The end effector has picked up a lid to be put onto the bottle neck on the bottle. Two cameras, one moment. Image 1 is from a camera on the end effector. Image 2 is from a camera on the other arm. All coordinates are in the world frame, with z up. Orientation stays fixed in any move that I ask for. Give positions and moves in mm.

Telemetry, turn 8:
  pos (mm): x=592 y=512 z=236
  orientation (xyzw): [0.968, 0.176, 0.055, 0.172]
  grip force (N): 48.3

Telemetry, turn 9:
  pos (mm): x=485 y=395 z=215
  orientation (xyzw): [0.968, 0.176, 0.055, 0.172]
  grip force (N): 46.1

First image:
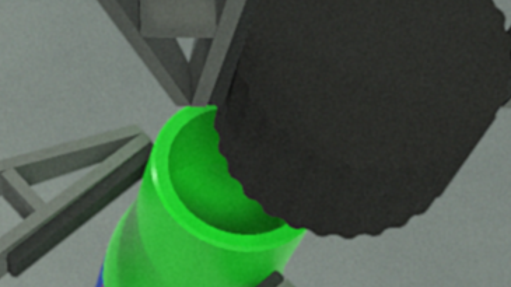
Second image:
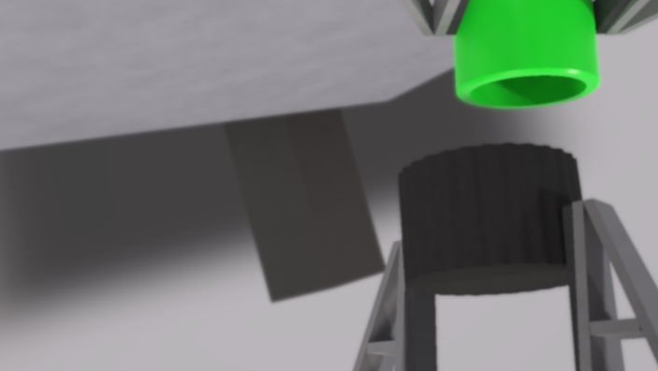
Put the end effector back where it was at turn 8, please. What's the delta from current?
x=107 y=117 z=21
